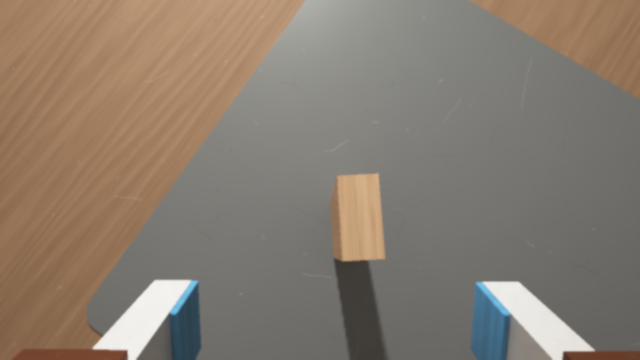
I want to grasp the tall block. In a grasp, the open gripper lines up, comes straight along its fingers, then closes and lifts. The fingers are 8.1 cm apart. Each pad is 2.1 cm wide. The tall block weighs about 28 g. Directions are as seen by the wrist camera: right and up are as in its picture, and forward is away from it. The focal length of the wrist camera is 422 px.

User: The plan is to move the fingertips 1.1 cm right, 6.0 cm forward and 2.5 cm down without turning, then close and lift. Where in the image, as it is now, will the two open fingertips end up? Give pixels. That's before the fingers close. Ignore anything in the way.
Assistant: (264, 329) and (449, 329)

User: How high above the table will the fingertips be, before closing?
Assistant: 5.6 cm

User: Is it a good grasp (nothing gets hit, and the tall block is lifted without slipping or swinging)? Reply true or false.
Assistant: false
